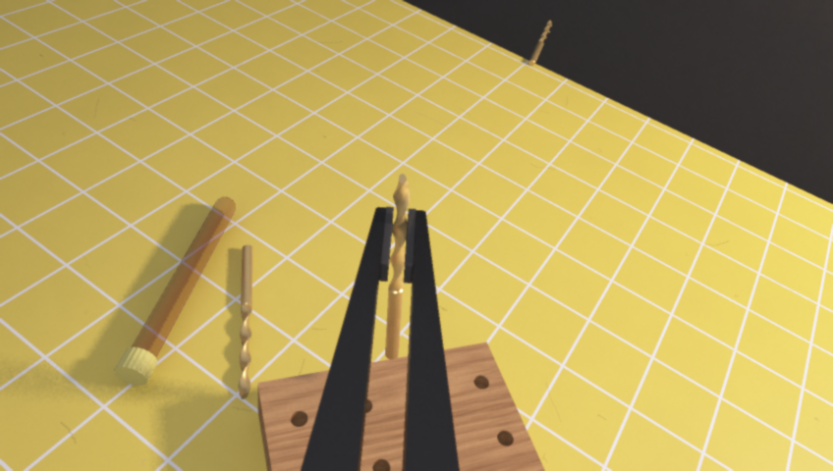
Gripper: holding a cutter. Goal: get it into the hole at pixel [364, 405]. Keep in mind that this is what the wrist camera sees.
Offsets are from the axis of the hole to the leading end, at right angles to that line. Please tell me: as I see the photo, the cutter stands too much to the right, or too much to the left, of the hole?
Too much to the right

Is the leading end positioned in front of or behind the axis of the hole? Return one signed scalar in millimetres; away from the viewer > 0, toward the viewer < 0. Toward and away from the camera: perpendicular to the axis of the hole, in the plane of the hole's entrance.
11.1

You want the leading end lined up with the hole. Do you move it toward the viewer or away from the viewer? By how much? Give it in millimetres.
toward, 11.1 mm

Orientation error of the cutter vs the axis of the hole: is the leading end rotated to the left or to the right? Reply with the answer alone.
right

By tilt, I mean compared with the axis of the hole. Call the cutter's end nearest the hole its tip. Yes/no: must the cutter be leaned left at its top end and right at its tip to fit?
no

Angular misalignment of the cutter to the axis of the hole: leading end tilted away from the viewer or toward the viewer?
toward

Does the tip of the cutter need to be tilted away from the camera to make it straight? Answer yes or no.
yes
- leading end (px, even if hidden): (391, 355)
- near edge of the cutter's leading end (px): (390, 359)
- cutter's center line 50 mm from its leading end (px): (399, 232)
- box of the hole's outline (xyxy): [355, 398, 372, 413]
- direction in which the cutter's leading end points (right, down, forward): [-0.06, 0.75, 0.66]
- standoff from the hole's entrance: 13.9 mm
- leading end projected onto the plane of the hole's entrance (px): (385, 378)
